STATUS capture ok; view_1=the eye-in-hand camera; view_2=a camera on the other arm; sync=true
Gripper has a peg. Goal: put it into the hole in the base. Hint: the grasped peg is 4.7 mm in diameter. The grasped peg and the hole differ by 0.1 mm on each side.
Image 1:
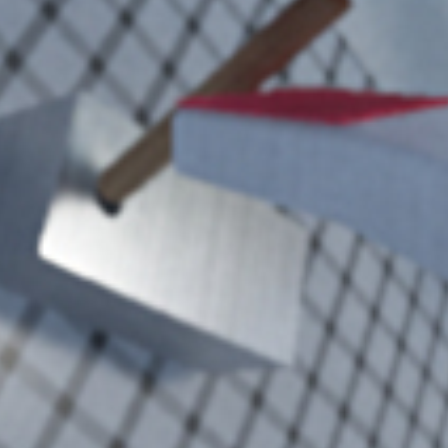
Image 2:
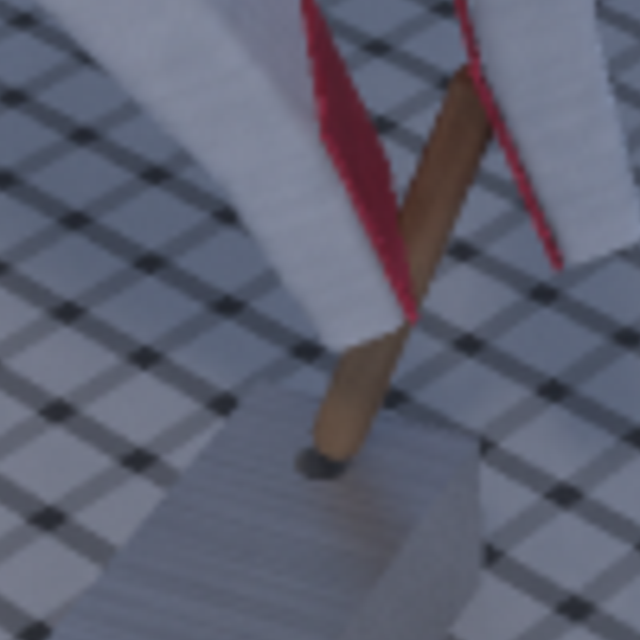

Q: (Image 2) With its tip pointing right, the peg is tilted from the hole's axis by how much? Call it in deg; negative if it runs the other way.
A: -21

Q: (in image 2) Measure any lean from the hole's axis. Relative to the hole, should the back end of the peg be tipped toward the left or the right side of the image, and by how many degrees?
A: Toward the left side, 21 degrees

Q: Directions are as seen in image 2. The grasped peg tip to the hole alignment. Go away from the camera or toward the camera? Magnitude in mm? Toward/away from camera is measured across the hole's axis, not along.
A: Toward, 0.8 mm

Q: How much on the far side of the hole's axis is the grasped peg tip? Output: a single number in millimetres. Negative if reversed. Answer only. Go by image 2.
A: 0.8

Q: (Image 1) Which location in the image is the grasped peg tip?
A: [106, 192]

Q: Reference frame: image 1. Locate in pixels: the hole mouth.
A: [110, 198]

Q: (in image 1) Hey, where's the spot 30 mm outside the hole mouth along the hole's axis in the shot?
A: [315, 150]

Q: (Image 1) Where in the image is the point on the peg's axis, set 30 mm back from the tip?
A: [274, 46]

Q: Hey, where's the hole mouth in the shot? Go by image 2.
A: [322, 462]

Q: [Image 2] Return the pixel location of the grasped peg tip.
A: [331, 452]

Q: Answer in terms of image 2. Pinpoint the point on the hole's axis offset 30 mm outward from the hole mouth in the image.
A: [301, 173]

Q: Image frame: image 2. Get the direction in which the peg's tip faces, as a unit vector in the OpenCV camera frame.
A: [-0.38, 0.73, 0.56]

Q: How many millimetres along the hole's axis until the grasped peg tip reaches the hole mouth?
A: 0.3 mm

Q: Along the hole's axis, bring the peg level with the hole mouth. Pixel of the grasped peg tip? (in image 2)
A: [331, 455]

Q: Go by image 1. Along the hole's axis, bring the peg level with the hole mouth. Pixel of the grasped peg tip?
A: [104, 193]
